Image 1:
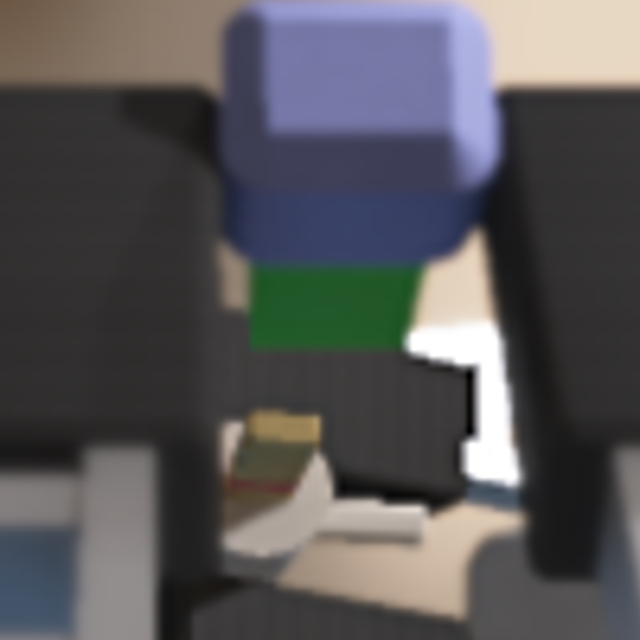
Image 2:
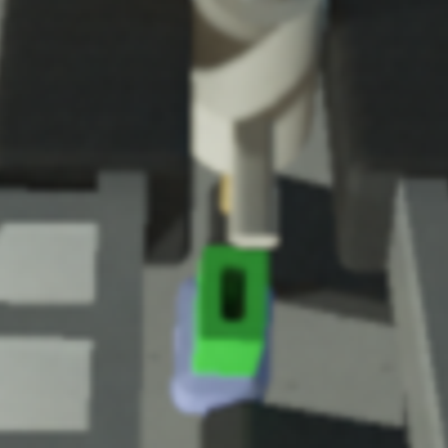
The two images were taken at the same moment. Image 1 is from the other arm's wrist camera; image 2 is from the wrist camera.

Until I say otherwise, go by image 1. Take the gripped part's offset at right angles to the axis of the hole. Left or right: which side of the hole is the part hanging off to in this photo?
left

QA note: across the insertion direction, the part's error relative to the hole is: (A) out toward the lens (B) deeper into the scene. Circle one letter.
B

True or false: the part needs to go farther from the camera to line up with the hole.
False

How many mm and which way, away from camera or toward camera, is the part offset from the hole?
0.9 mm away from the camera.

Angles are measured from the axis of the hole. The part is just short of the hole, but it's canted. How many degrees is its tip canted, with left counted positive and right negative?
-6°

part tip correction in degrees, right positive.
-6
